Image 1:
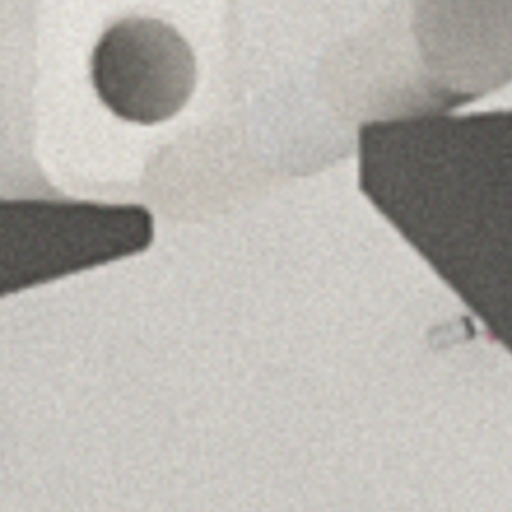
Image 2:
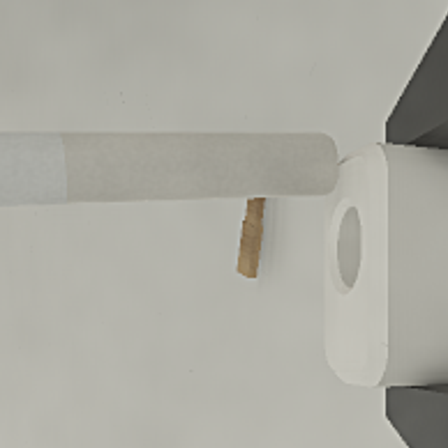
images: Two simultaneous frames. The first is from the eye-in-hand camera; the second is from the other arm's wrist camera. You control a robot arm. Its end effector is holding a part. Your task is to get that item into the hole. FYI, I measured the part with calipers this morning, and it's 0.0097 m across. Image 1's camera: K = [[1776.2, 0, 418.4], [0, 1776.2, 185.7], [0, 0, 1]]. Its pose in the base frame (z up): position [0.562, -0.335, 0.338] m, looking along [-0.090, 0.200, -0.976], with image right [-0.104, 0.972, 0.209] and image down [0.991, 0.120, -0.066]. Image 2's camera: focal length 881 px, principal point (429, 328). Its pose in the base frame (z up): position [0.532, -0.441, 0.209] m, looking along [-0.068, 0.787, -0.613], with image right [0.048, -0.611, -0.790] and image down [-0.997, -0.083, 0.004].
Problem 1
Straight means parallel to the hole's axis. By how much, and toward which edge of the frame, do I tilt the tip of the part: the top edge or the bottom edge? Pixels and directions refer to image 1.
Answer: 5° toward the top edge

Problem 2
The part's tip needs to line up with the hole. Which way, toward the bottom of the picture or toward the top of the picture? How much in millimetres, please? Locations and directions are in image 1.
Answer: Up, 13.8 mm

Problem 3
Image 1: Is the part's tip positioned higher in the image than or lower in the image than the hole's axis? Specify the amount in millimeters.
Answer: Lower, 13.8 mm
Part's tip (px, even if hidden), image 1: (180, 186)
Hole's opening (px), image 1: (147, 69)
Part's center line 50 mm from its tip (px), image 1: (340, 100)
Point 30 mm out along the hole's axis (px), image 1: (229, 34)
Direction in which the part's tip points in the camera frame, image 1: [-0.40, 0.15, 0.90]
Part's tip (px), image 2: (328, 164)
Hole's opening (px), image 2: (344, 246)
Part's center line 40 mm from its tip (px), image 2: (50, 168)
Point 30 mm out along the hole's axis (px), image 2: (138, 238)
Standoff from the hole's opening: 1.1 mm
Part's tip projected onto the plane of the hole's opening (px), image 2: (335, 164)
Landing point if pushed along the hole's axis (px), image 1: (177, 187)

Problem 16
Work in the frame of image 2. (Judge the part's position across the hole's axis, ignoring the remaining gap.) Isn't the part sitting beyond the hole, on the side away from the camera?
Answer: Yes

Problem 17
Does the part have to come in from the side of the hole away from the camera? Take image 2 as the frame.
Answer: Yes
